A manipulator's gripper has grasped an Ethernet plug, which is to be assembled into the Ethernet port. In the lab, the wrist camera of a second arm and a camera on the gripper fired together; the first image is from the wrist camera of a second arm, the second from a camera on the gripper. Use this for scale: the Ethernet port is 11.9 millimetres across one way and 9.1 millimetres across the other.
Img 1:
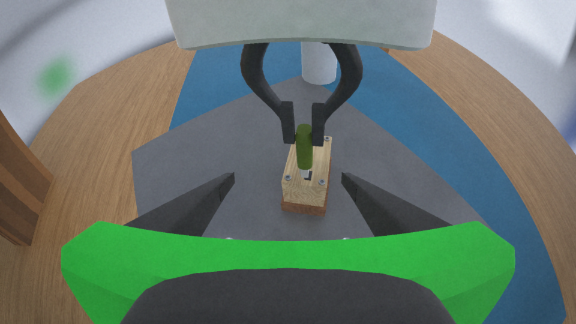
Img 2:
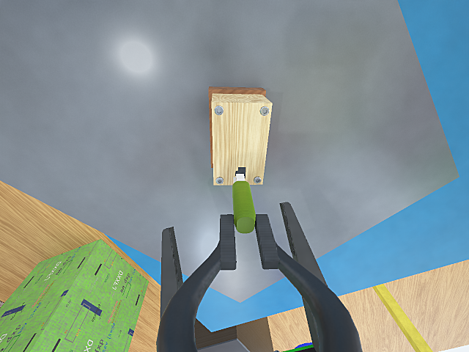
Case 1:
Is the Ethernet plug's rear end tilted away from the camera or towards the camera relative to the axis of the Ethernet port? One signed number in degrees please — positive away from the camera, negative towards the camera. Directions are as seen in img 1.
1
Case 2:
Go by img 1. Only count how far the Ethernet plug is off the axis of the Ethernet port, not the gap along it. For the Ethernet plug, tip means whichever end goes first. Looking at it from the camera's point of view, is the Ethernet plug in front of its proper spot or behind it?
front
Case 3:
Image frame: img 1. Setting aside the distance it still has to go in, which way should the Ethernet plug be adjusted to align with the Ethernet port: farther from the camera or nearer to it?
Farther
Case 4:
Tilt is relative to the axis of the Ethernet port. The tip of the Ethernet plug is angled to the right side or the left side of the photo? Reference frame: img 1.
It is angled to the right side.
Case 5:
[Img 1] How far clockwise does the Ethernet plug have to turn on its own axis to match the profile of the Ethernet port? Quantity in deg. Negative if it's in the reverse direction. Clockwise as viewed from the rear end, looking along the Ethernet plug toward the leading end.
0
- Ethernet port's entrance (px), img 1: (308, 175)
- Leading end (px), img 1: (305, 173)
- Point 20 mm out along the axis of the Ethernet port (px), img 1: (308, 162)
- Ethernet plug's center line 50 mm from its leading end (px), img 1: (304, 134)
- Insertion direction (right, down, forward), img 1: [0.05, 0.64, 0.77]
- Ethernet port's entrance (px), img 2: (241, 173)
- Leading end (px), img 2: (239, 179)
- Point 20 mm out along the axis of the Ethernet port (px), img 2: (244, 185)
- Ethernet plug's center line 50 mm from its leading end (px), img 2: (244, 218)
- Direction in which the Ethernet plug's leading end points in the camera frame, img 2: [-0.04, -0.50, 0.87]
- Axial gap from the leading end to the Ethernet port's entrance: 6.6 mm
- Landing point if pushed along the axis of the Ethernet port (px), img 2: (238, 175)
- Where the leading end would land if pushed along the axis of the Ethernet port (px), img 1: (305, 177)
